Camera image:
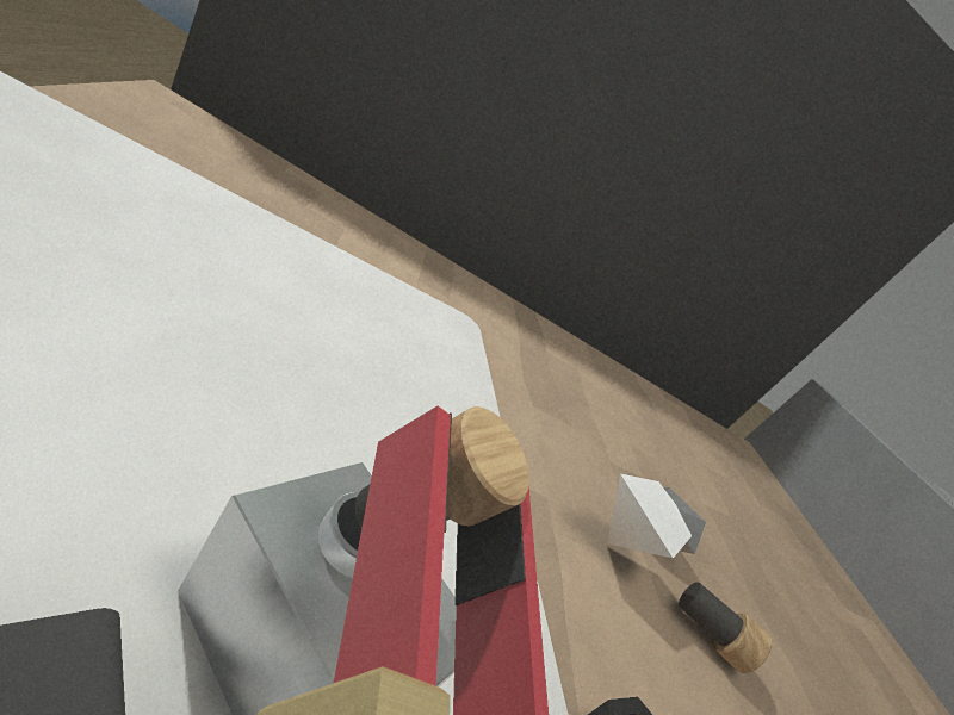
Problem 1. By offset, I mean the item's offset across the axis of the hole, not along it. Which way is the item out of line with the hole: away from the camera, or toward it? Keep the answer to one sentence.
It is out of line away from the camera.
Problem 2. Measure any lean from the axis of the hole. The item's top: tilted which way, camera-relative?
Toward the camera.
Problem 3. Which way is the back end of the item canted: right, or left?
It's canted right.
